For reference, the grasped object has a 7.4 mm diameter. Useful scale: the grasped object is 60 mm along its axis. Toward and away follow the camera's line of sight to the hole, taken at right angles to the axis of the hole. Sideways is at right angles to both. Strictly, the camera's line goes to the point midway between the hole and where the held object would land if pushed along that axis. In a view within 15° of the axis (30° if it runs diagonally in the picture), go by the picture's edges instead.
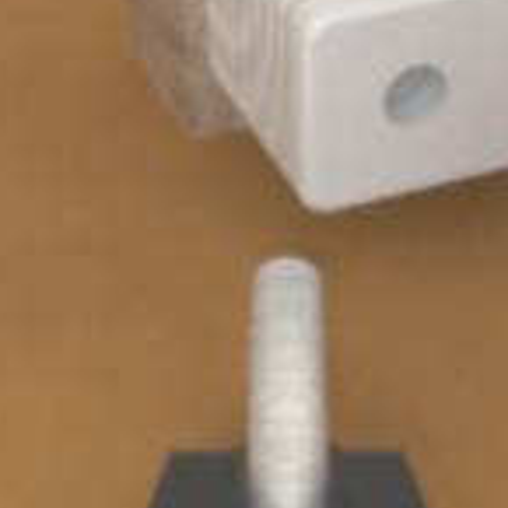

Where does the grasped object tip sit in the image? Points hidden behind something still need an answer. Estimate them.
(287,285)
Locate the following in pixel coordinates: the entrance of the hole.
(415,96)
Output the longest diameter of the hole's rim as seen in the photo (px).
71
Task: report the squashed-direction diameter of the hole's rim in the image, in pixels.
53
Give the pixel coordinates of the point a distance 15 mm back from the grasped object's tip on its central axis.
(287,383)
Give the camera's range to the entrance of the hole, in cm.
19.1 cm
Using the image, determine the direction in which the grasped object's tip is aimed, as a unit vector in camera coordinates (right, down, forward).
[0.00, -0.65, 0.76]
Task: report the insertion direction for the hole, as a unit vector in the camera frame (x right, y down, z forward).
[-0.37, -0.57, 0.73]
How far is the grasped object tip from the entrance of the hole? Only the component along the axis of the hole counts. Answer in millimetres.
11.2 mm
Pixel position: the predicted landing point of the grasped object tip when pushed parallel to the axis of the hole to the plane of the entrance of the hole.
(248,226)
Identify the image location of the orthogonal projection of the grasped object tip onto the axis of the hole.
(461,149)
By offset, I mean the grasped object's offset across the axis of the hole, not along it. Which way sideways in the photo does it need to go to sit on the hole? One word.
right
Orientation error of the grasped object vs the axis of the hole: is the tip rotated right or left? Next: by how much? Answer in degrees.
20° right
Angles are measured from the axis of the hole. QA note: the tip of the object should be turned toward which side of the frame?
Left
